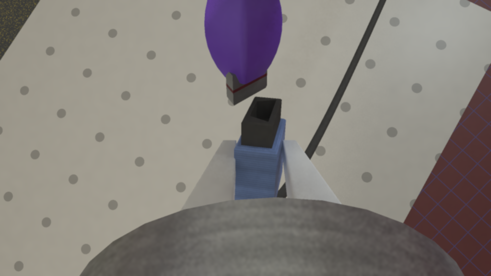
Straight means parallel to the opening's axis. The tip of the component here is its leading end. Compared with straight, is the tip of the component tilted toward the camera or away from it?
The tip is tilted 7° away from the camera.
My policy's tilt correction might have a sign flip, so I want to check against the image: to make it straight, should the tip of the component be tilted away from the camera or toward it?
The tip should be tilted toward the camera.
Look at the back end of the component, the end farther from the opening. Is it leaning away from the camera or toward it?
Toward it
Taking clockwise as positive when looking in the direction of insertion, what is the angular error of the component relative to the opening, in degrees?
29°
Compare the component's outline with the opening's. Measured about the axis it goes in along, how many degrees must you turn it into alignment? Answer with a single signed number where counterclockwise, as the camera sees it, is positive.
+29 degrees
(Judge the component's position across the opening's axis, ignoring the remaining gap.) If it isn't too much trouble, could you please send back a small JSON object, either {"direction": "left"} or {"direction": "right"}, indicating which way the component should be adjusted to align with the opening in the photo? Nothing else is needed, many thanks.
{"direction": "right"}
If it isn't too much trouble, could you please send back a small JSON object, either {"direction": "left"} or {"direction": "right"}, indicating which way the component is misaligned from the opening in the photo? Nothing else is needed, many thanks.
{"direction": "left"}
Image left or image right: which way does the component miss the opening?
Image left
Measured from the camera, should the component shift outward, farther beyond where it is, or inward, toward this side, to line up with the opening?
Inward
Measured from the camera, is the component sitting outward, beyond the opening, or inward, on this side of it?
Outward
